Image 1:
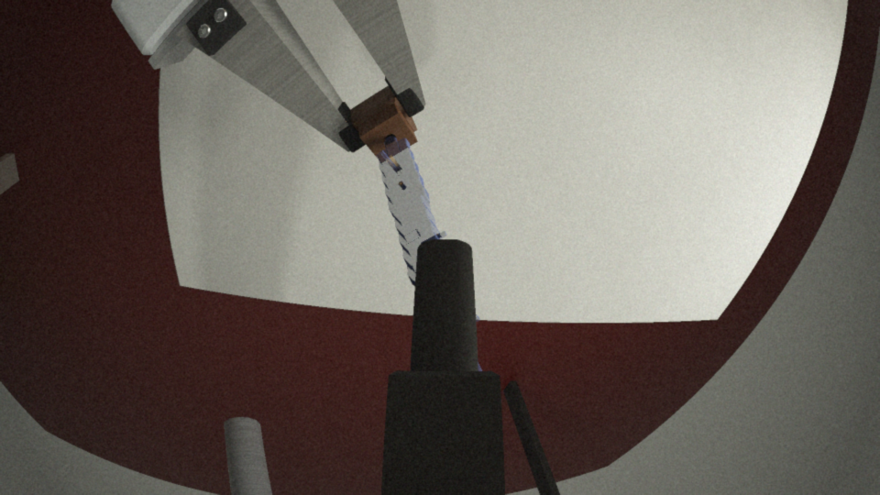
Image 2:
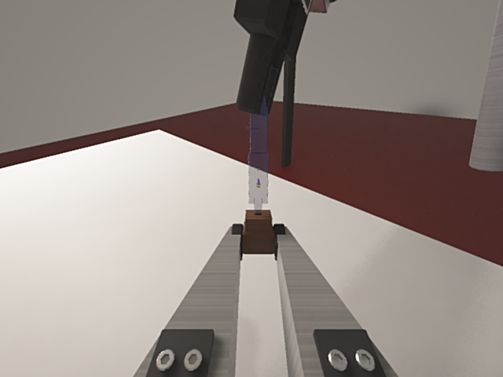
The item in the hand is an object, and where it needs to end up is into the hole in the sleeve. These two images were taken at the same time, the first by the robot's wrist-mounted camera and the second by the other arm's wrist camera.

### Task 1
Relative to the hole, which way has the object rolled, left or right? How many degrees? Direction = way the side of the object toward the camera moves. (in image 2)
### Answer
0°
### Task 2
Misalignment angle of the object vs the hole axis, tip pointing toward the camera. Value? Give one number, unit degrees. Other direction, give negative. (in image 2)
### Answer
0
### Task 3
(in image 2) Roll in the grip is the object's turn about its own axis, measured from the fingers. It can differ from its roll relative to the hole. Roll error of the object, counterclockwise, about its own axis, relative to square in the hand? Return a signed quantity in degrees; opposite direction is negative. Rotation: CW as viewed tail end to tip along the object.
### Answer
25
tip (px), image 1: [389, 139]
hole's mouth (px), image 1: [389, 139]
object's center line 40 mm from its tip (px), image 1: [412, 213]
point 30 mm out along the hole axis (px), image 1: [404, 190]
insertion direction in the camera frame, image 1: [-0.26, -0.75, 0.60]
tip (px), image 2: [258, 213]
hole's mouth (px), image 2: [258, 213]
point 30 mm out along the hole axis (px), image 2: [258, 166]
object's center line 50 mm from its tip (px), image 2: [258, 131]
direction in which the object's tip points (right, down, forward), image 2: [0.00, 0.97, 0.25]
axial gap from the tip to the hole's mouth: 0.2 mm
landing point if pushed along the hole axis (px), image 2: [258, 213]
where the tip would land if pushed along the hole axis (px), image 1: [389, 139]
